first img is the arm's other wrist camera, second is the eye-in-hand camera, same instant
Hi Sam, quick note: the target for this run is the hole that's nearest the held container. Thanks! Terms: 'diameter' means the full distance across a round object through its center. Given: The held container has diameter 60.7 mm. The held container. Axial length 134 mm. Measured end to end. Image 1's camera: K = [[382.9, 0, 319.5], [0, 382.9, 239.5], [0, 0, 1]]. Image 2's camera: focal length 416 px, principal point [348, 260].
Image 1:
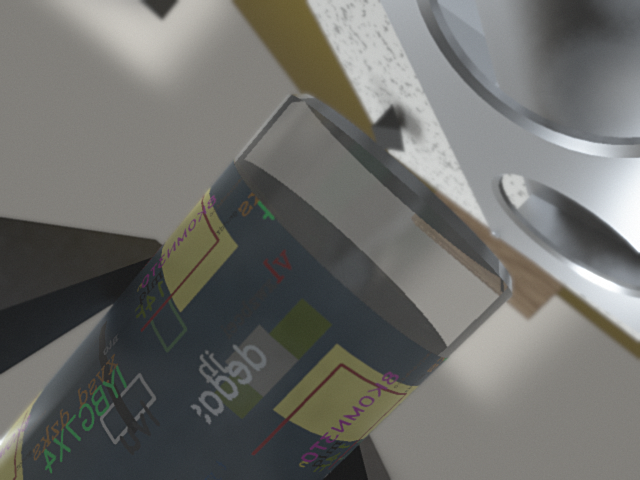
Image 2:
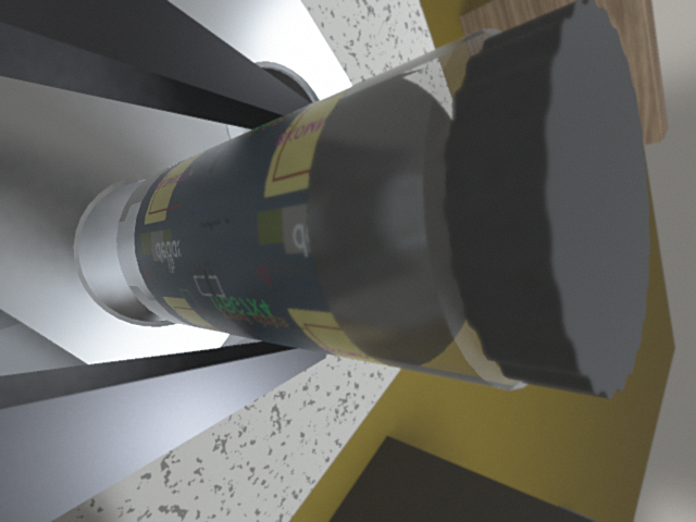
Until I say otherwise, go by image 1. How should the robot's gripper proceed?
Tilt the held container's back end 3 degrees to the near side, pivoting on its leading end. Move the held container 1.4 mm left and 1.4 mm to the near side. Then push it straight in.
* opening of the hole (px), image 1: [533, 41]
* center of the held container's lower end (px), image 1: [401, 188]
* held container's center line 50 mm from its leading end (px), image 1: [252, 349]
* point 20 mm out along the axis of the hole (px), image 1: [461, 115]
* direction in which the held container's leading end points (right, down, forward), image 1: [0.67, -0.73, -0.14]
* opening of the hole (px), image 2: [163, 250]
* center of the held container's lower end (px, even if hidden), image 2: [202, 245]
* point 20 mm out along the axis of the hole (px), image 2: [180, 250]
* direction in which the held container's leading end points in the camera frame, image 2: [-0.71, 0.02, 0.70]
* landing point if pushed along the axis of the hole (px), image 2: [165, 247]
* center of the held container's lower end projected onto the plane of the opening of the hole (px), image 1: [535, 48]

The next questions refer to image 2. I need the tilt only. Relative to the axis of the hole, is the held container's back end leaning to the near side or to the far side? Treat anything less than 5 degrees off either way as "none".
none

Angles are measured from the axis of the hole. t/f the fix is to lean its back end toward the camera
true
